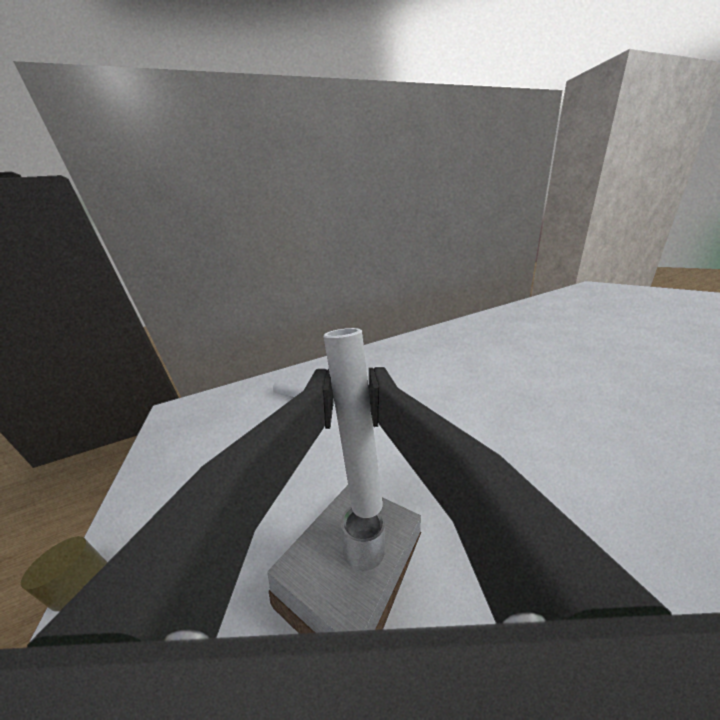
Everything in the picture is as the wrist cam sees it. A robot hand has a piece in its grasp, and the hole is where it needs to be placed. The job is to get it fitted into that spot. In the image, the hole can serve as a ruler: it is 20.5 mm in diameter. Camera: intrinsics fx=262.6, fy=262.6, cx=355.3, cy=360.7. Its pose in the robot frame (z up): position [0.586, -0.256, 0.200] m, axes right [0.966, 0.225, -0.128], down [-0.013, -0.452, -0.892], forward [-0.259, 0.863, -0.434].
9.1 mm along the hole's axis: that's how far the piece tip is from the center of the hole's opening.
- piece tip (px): (367, 504)
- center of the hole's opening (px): (363, 521)
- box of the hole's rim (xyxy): [346, 507, 380, 536]
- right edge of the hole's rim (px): (380, 521)
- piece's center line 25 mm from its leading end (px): (362, 470)
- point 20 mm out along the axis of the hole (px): (362, 493)
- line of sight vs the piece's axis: 44.0°
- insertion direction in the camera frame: [0.02, 0.96, 0.28]
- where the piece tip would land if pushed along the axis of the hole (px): (367, 516)
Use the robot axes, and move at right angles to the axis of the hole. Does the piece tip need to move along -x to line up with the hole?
yes
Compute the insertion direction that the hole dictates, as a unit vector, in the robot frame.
[-0.07, -0.18, -0.98]
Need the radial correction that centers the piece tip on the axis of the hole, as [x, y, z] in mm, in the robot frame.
[-1.8, -3.6, 0.8]
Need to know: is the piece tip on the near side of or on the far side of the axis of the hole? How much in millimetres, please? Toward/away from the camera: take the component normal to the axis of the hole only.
3.2 mm to the far side
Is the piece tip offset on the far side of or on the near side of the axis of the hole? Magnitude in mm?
3.2 mm to the far side
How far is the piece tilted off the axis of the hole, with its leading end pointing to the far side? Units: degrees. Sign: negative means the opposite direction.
+1.1
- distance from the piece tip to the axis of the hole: 4.1 mm
